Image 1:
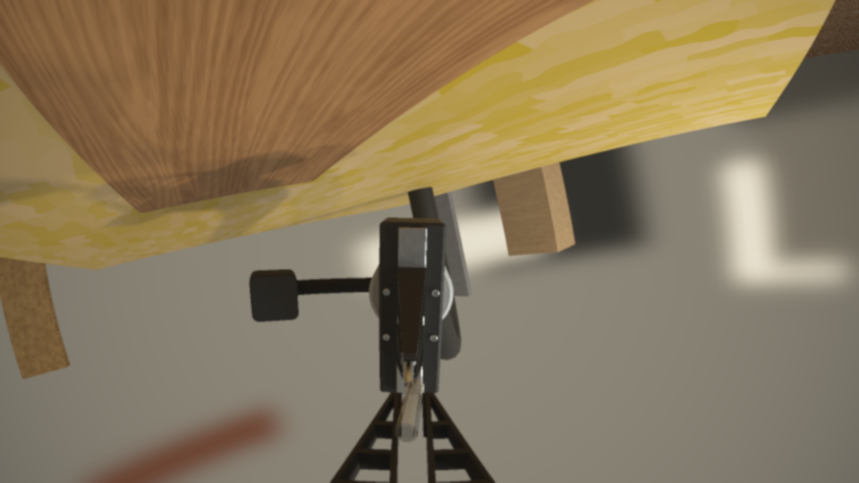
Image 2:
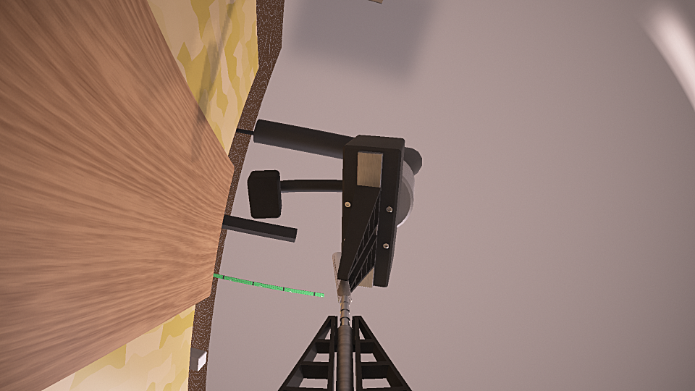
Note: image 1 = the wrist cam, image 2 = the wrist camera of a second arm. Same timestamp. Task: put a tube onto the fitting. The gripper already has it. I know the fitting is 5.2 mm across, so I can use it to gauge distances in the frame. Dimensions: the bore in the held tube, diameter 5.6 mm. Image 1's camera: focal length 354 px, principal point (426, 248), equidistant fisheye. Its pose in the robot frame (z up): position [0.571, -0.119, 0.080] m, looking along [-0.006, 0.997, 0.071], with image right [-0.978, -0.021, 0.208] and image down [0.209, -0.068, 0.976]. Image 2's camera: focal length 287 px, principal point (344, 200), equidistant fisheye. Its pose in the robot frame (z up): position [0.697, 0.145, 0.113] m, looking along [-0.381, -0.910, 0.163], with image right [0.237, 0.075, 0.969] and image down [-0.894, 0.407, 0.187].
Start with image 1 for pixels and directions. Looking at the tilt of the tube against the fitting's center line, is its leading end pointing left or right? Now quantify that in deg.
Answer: right, 5°
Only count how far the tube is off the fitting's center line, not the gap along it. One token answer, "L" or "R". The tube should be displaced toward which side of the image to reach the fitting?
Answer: L
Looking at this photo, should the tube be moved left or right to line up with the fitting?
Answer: It should be moved left.
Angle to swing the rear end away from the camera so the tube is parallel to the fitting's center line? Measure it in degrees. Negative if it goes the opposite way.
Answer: 7
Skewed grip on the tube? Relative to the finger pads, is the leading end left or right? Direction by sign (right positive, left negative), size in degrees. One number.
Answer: 5
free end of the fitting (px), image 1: (408, 385)
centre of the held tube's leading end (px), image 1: (415, 386)
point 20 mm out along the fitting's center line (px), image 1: (407, 409)
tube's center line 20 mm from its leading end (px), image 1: (411, 406)
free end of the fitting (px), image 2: (344, 297)
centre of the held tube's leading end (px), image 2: (345, 301)
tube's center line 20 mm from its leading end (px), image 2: (341, 277)
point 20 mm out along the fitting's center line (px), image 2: (344, 276)
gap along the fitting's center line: 1 mm
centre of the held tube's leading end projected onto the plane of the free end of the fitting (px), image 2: (345, 302)
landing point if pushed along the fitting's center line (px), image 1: (415, 385)
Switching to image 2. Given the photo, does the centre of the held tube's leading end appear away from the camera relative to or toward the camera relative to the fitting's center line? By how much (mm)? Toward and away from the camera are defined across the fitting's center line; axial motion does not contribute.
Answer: away, 3 mm
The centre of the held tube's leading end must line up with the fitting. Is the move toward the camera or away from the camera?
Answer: toward
